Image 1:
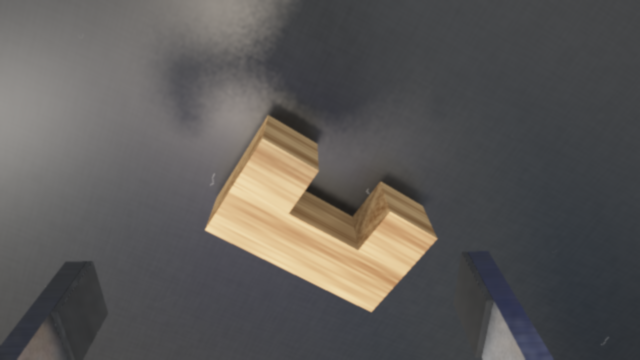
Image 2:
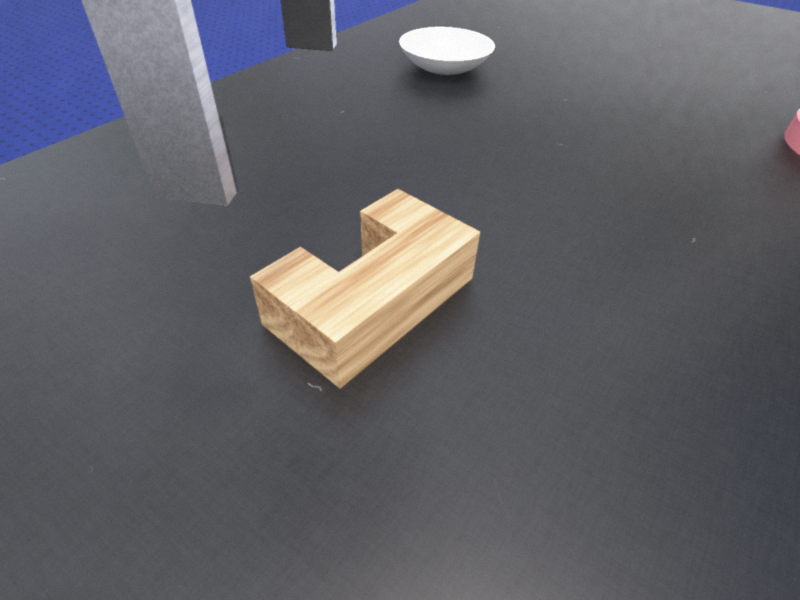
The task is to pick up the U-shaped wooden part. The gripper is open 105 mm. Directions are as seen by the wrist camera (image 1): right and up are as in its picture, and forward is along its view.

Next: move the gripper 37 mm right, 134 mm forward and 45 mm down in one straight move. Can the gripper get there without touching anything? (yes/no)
yes

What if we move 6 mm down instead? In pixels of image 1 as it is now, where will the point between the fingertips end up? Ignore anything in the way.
(280, 301)

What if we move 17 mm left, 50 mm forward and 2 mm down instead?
(249, 260)

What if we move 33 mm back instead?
(267, 315)

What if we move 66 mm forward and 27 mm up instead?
(293, 187)

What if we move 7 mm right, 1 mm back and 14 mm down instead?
(304, 329)

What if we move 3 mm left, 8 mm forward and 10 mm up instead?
(272, 244)

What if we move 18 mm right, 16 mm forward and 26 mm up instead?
(337, 193)
